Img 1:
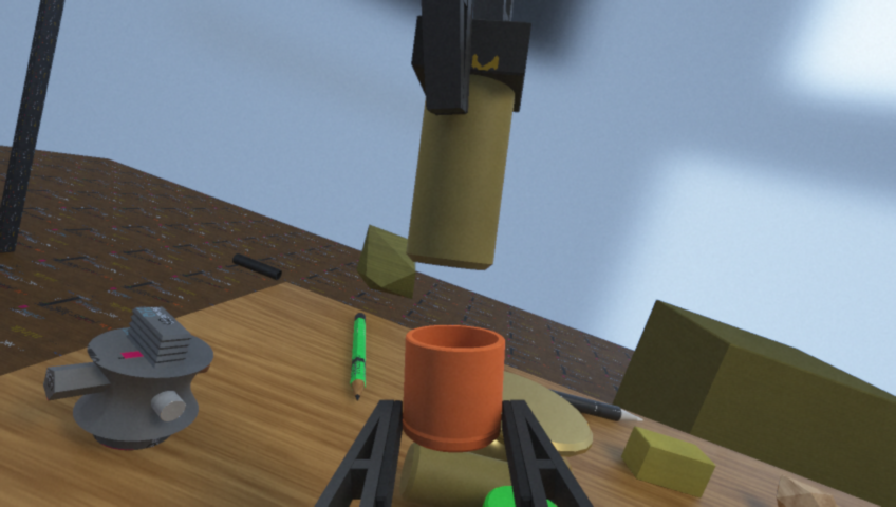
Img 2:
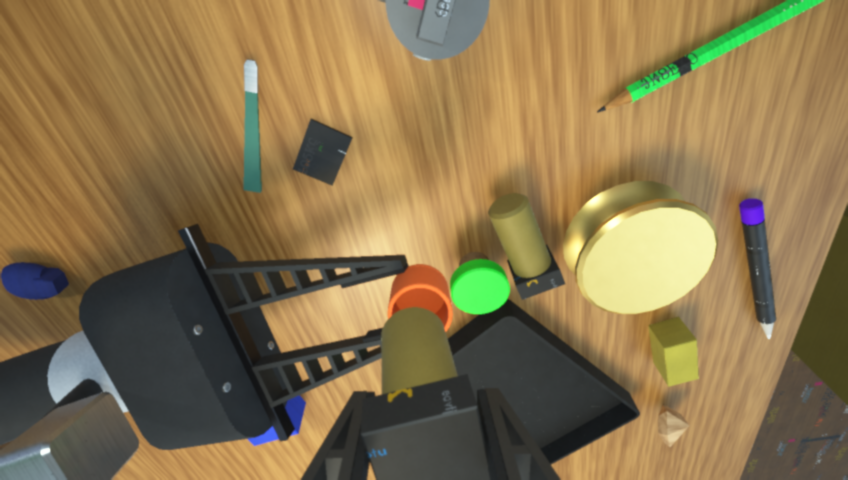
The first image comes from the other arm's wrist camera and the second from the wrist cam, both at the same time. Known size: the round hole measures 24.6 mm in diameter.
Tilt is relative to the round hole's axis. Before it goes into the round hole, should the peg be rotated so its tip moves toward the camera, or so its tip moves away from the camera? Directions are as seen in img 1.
It should be rotated so its tip moves away from the camera.

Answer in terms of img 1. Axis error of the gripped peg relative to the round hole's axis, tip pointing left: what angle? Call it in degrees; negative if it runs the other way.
5

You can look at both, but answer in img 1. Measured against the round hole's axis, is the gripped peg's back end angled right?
yes

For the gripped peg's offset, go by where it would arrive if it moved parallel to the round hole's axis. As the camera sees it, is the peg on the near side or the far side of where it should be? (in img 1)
the near side

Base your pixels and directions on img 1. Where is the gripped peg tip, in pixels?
[448, 265]

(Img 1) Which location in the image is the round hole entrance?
[455, 336]

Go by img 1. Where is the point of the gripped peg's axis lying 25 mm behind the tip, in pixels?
[460, 175]

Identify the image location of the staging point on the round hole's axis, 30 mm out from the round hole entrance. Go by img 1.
[459, 230]

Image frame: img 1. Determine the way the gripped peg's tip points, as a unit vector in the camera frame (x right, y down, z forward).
[-0.13, 0.99, 0.00]

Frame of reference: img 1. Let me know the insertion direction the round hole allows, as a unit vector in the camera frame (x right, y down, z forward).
[-0.04, 1.00, 0.06]

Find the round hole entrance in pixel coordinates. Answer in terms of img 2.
[420, 314]

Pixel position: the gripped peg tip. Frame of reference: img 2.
[412, 333]

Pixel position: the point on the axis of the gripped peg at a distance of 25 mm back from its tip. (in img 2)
[418, 373]

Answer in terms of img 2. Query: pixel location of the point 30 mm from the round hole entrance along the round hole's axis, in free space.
[420, 350]

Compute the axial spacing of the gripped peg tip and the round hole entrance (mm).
20 mm

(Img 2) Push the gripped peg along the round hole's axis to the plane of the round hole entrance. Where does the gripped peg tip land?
[413, 310]

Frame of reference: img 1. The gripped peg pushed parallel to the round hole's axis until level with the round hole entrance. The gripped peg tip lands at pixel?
[445, 337]
